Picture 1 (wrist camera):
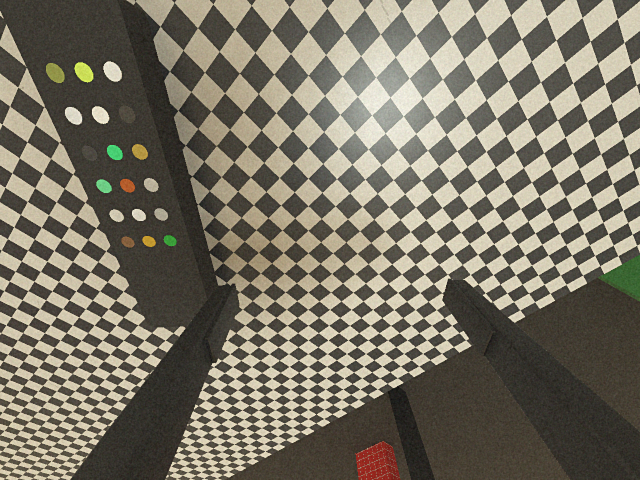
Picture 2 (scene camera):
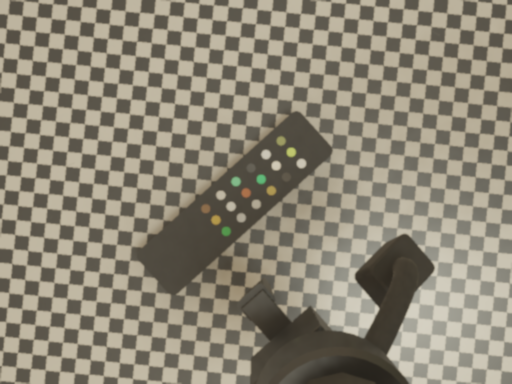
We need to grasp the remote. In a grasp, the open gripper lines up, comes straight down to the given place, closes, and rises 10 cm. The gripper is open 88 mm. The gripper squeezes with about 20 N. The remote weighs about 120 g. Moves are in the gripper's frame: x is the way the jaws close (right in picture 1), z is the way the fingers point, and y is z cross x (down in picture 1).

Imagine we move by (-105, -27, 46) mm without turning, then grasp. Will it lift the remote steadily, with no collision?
Yes.

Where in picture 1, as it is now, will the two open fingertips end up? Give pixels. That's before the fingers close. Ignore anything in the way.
(56, 203) and (221, 200)

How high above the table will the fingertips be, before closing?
16 mm

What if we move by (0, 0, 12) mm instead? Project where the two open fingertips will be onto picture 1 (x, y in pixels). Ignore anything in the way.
(245, 277) and (432, 273)

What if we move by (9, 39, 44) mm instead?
(280, 297) and (412, 294)

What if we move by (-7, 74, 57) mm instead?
(265, 322) and (379, 320)

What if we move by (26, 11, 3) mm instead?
(300, 308) and (491, 304)

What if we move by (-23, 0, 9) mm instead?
(191, 282) and (384, 278)

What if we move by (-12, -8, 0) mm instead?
(204, 279) and (418, 275)

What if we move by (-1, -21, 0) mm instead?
(225, 250) and (453, 245)
